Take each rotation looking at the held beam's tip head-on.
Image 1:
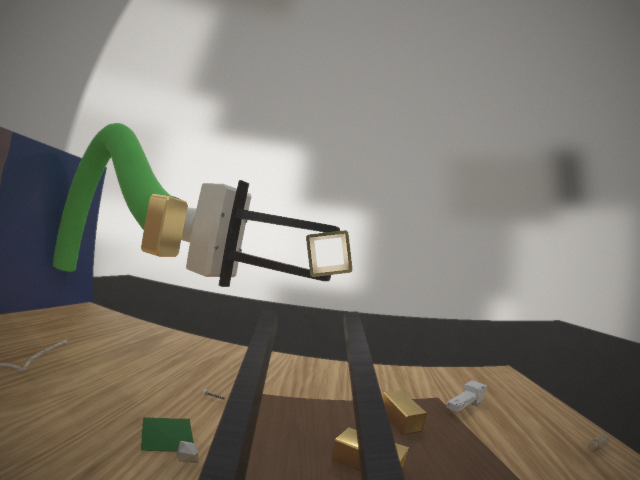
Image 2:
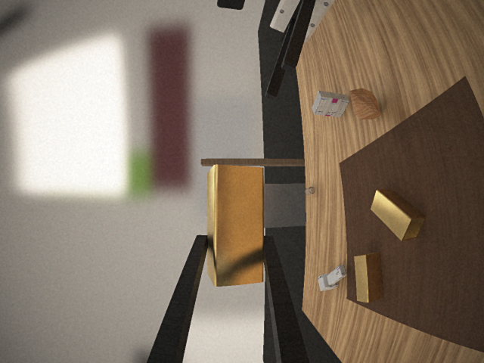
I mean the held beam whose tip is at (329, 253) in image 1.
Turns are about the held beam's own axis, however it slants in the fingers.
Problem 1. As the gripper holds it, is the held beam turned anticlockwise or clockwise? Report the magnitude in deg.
17° anticlockwise
